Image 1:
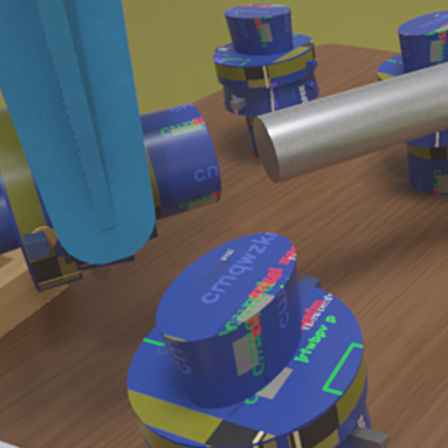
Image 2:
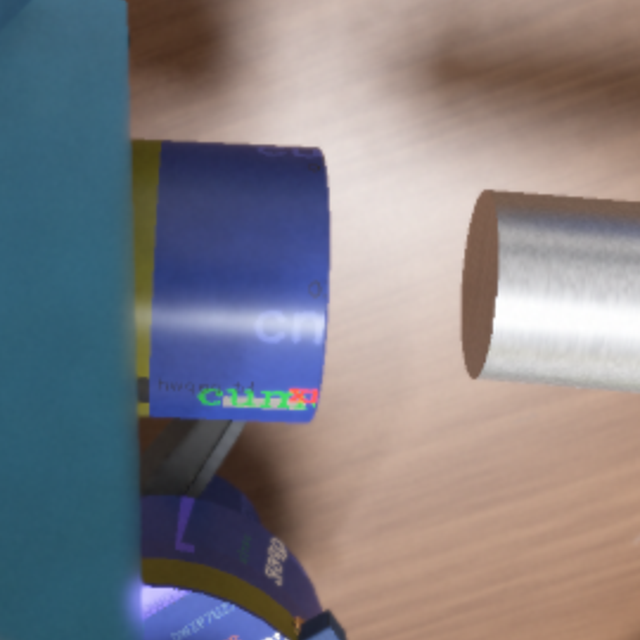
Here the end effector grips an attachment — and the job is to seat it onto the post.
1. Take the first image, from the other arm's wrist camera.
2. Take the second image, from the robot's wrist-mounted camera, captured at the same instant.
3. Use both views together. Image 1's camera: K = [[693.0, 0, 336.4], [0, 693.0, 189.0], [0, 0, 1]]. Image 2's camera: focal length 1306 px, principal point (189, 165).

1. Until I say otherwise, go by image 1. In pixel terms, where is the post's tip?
(266, 150)
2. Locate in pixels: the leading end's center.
(204, 153)
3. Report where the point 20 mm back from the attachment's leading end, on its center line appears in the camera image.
(121, 174)
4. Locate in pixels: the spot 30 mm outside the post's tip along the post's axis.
(149, 186)
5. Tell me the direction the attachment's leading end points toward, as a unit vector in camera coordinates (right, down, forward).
[0.89, -0.27, 0.37]
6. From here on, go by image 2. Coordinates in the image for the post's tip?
(478, 283)
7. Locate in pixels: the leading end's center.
(314, 284)
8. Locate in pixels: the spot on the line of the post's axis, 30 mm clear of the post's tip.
(158, 257)
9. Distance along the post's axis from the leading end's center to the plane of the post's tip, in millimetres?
15.5 mm
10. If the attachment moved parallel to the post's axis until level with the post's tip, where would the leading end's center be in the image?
(485, 298)
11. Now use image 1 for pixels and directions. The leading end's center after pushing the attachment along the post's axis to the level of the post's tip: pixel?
(263, 135)
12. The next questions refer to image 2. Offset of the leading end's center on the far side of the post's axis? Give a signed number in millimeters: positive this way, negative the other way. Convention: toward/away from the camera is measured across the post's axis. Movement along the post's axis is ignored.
-3.9
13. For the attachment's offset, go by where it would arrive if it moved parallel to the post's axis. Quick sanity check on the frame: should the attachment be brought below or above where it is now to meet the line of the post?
Above
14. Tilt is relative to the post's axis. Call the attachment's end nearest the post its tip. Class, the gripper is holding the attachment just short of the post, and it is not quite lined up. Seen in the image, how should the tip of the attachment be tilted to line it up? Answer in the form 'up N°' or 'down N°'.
down 2°
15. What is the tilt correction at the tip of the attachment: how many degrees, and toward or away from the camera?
2° toward the camera
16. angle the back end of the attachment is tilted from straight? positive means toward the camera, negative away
+2°
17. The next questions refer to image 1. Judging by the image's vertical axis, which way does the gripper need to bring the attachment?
Down
